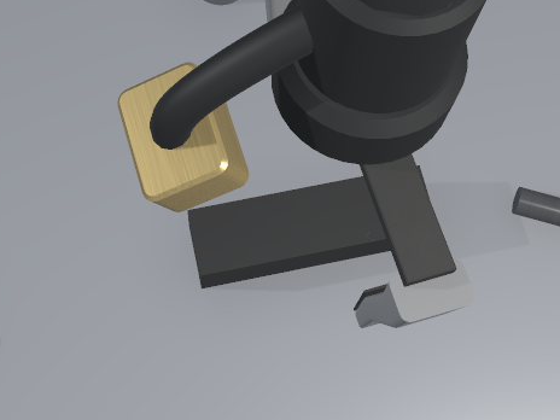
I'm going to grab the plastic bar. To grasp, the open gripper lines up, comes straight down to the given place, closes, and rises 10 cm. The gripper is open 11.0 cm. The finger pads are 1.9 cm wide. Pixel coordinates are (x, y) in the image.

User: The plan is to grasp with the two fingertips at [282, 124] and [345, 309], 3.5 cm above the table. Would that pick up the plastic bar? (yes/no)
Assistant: no
